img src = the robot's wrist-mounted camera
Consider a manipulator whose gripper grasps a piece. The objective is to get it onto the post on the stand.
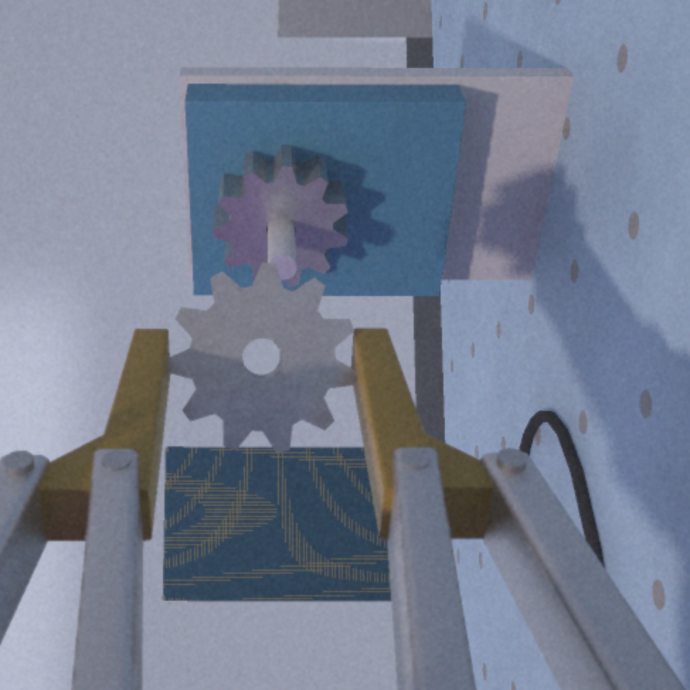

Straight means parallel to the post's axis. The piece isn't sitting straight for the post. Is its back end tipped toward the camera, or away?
Toward

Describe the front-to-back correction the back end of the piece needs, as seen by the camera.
Leaning away from the camera

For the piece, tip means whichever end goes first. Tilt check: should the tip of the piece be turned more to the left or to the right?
right

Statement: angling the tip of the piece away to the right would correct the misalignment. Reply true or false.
true

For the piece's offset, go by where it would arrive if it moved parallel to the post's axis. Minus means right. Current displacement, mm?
5 mm

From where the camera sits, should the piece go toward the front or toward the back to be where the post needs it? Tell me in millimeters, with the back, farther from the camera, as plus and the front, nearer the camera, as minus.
+9 mm
